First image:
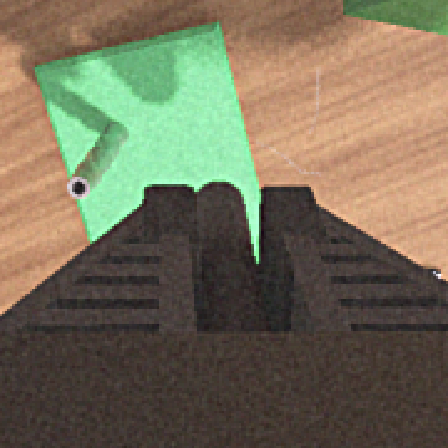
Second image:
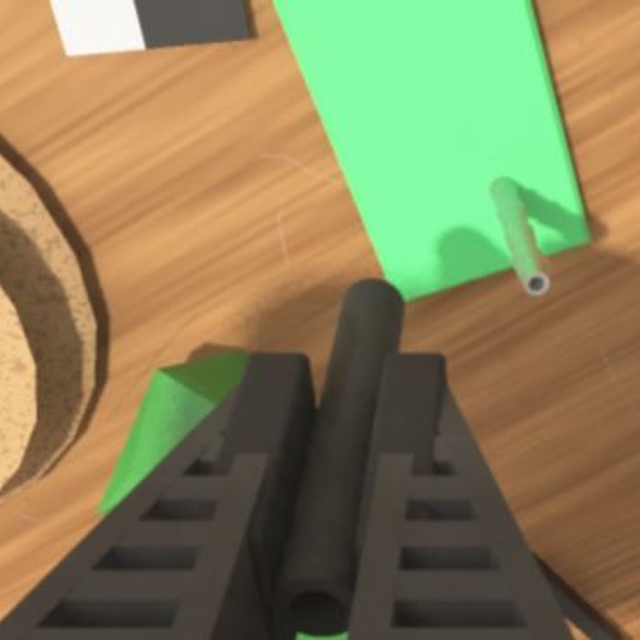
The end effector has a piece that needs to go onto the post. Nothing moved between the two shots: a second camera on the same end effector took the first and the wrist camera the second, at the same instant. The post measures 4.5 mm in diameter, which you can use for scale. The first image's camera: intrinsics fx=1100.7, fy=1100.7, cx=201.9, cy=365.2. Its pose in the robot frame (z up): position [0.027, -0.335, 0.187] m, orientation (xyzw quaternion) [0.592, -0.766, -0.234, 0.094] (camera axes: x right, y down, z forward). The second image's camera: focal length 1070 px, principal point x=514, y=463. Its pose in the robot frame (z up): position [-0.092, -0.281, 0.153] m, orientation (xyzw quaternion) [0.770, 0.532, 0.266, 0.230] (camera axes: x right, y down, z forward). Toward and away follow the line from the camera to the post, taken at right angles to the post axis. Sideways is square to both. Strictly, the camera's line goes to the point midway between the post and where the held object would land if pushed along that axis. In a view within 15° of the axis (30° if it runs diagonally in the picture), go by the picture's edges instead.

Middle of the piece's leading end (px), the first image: x=218, y=205
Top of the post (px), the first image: x=78, y=188
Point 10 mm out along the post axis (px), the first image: x=62, y=210
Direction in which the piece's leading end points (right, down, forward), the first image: [-0.03, -0.47, 0.88]
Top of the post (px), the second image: x=536, y=284
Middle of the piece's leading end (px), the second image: x=374, y=304
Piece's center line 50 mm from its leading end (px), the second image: x=320, y=592
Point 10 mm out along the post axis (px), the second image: x=551, y=324
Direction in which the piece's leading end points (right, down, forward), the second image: [0.00, -0.65, 0.76]
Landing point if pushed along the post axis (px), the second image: x=373, y=294
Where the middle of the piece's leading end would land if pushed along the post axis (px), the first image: x=220, y=199
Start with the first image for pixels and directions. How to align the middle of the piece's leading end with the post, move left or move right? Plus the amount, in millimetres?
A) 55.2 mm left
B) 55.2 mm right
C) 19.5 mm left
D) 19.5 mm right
C
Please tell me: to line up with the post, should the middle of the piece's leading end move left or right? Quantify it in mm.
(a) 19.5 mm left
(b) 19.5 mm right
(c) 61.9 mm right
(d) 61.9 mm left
a
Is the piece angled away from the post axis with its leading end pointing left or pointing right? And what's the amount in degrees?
Left, 8.4°
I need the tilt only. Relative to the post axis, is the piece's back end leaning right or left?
Right
